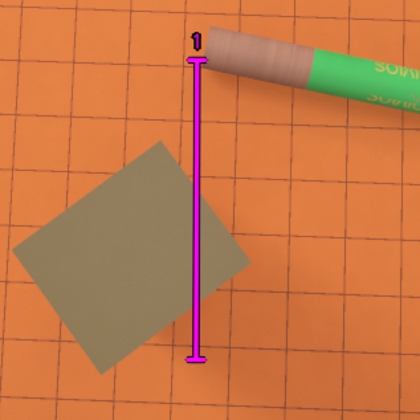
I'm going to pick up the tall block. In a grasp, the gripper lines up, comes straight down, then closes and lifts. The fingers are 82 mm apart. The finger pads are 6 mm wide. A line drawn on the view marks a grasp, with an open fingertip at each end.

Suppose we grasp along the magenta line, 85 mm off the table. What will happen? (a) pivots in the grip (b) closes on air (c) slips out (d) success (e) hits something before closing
c
